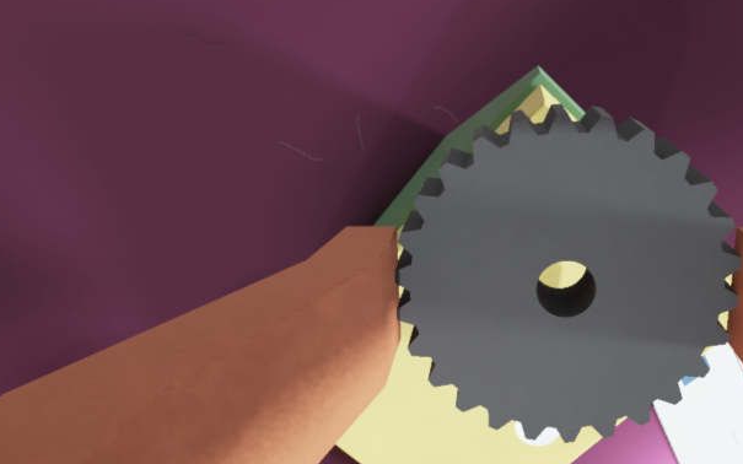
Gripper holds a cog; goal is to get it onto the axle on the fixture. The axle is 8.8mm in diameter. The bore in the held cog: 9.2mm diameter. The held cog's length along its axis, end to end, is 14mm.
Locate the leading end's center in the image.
(559,262)
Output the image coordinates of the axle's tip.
(538,426)
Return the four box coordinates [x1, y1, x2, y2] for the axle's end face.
[515, 407, 561, 445]
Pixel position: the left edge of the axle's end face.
(515,428)
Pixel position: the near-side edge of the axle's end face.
(535,407)
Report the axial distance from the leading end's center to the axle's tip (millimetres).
2.3
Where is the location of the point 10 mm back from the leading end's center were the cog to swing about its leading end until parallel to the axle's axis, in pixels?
(564,286)
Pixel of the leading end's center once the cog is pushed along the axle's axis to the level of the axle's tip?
(558,257)
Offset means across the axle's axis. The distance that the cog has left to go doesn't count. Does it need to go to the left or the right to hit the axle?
left
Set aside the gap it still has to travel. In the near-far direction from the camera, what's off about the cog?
It's too near the camera.
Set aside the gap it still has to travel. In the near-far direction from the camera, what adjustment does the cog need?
Move it farther from the camera.
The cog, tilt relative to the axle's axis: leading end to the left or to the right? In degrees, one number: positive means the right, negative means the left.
-1
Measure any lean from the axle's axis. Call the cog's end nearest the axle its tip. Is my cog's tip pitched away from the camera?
Yes.
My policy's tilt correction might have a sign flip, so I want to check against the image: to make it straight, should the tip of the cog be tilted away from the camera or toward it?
The tip should be tilted toward the camera.
